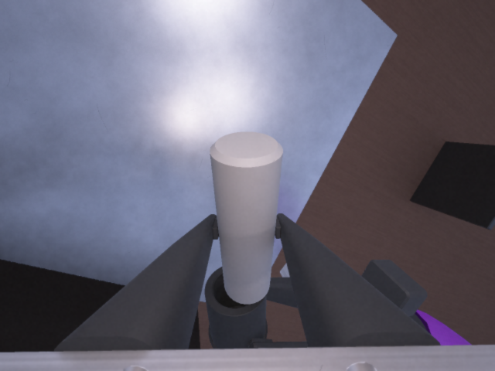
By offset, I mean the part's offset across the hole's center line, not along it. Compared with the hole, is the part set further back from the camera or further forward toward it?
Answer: Further forward
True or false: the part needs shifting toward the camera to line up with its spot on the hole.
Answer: False
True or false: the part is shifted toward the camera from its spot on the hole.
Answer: True
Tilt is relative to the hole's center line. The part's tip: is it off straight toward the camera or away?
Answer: Away, by 8.5°.
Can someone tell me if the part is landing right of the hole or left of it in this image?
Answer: It's landing right of it.
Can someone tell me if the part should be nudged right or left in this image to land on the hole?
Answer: It should be nudged left.
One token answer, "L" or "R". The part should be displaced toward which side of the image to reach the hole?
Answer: L
